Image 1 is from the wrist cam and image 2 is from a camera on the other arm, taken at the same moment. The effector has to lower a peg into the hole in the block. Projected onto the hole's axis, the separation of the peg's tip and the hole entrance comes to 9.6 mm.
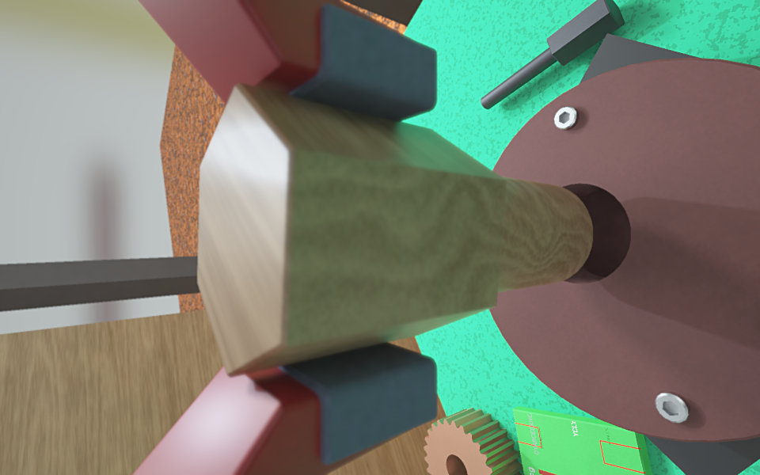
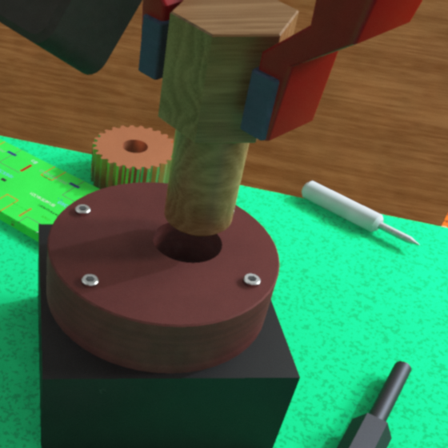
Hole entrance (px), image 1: (575, 233)
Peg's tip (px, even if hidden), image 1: (544, 234)
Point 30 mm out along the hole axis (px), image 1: (507, 235)
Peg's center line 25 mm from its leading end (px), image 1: (485, 234)
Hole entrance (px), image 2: (187, 241)
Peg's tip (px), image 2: (197, 218)
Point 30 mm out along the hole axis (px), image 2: (199, 175)
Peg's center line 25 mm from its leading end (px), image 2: (207, 163)
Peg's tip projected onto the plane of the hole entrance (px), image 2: (193, 238)
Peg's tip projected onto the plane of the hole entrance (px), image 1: (564, 233)
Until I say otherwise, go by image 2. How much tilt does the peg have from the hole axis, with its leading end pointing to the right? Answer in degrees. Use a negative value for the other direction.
1
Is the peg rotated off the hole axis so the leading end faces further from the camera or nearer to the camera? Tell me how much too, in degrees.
2° further
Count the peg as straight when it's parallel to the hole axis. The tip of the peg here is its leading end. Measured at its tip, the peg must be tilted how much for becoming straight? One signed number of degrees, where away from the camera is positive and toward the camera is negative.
-2°
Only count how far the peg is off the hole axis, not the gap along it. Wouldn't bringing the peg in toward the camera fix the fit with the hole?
Yes
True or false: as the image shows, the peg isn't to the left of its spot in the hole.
True
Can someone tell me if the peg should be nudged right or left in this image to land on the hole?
It should be nudged left.
